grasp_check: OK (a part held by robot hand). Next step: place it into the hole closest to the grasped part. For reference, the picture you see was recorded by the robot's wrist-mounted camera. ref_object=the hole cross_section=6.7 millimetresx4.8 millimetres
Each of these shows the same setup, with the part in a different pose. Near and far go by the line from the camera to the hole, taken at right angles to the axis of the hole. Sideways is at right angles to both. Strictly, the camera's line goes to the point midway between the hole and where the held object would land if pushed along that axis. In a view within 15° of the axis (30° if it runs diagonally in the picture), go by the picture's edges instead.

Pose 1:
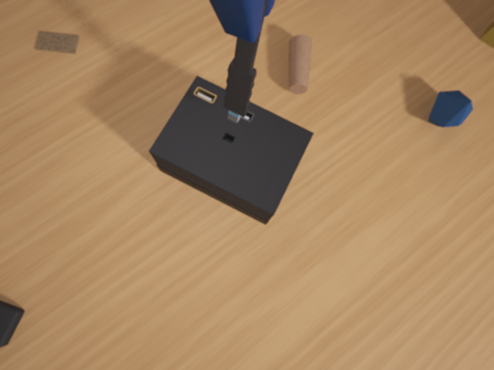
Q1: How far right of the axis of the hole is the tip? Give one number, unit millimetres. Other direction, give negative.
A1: +2.3
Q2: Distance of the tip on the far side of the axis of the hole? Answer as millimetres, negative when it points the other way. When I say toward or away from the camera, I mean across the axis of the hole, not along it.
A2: +4.7
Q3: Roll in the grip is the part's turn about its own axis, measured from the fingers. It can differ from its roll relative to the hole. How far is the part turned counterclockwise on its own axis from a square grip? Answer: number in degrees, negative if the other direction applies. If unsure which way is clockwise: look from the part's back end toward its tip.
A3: -2
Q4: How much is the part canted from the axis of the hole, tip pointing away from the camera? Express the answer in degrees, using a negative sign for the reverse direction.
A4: -8
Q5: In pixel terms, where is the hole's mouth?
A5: (228, 138)
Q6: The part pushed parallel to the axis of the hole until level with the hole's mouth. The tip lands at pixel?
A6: (232, 131)

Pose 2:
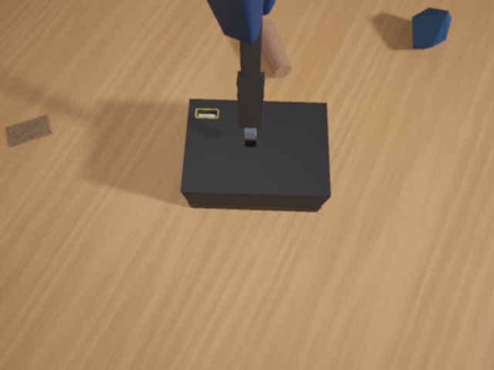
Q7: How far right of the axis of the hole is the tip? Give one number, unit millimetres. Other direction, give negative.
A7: 0.0
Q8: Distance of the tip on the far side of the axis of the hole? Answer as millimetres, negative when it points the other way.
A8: 0.0
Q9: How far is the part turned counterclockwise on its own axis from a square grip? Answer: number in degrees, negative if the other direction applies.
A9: +21
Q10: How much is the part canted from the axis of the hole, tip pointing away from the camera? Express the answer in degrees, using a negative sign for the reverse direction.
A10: -16
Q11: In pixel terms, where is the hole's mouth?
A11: (250, 143)
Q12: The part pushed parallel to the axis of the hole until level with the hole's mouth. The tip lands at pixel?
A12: (250, 143)

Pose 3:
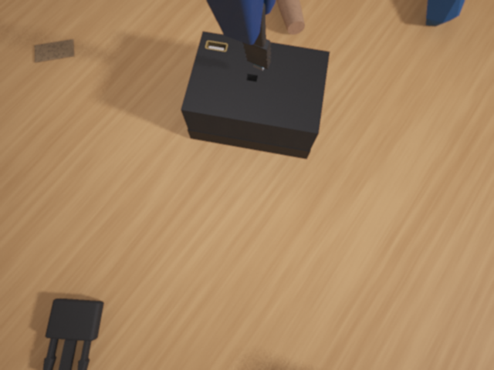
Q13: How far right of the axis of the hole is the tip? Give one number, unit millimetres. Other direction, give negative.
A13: +4.1
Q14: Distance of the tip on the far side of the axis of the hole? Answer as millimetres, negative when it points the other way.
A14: -0.5
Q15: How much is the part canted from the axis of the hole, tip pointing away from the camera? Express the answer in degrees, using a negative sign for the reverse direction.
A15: +22
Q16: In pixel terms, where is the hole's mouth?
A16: (251, 77)
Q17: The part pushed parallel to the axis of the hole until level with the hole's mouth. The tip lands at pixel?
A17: (258, 78)

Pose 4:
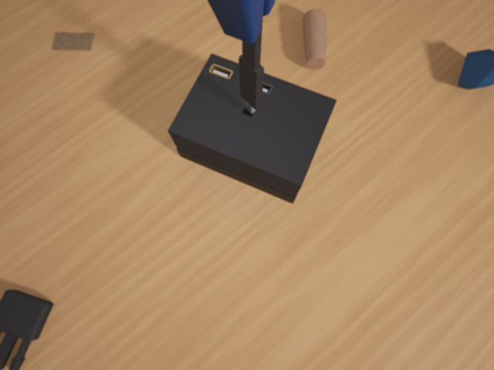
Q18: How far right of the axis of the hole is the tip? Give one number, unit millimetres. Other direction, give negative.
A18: +1.5
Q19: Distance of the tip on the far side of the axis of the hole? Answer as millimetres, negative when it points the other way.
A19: -1.0
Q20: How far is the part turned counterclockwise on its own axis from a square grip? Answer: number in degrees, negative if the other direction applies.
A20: -24
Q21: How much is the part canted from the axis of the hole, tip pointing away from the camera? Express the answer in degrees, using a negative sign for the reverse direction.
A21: 0
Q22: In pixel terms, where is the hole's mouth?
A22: (248, 111)
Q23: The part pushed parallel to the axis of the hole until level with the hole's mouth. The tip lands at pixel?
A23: (250, 113)

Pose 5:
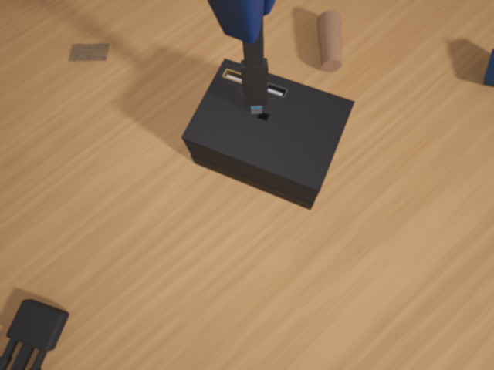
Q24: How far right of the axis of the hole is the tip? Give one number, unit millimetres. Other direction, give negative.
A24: -3.3
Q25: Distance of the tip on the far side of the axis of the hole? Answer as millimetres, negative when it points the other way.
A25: +2.2
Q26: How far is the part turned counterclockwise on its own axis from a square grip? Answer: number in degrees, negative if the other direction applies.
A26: +27
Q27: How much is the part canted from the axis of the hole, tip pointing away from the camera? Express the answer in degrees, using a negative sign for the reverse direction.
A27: 0
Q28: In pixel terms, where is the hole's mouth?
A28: (262, 116)
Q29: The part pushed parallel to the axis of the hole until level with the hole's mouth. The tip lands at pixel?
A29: (256, 112)

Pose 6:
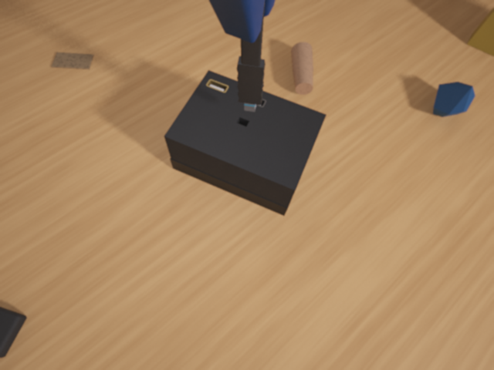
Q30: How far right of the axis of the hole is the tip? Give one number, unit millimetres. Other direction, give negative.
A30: +3.4
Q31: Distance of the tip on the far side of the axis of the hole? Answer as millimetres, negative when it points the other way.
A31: -1.0
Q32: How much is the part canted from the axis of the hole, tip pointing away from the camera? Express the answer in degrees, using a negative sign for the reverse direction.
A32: +9
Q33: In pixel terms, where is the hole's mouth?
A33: (243, 121)
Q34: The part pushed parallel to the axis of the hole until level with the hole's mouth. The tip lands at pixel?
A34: (248, 123)

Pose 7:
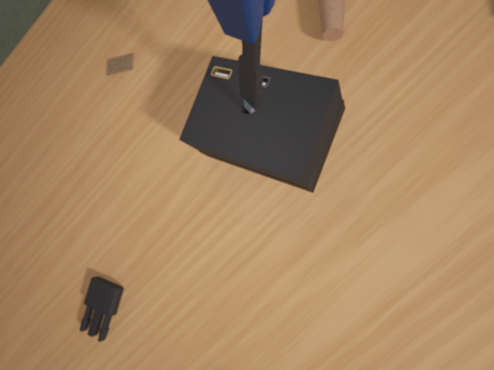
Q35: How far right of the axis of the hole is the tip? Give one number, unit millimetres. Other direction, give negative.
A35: +1.9
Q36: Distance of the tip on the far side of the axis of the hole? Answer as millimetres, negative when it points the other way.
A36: -3.9
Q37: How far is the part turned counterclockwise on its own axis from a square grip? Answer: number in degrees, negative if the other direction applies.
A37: -24
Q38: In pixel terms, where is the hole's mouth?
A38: (247, 109)
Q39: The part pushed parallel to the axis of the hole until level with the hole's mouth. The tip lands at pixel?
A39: (253, 111)

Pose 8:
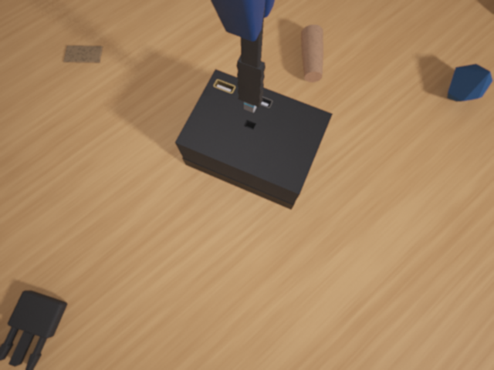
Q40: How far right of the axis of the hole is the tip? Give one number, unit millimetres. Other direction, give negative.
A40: 0.0
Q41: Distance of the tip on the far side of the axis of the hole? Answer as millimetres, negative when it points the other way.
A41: 0.0
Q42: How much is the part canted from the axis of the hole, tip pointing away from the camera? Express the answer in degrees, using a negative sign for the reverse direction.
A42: 0
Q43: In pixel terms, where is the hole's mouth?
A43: (249, 124)
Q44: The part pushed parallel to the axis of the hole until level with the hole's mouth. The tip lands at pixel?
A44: (249, 124)
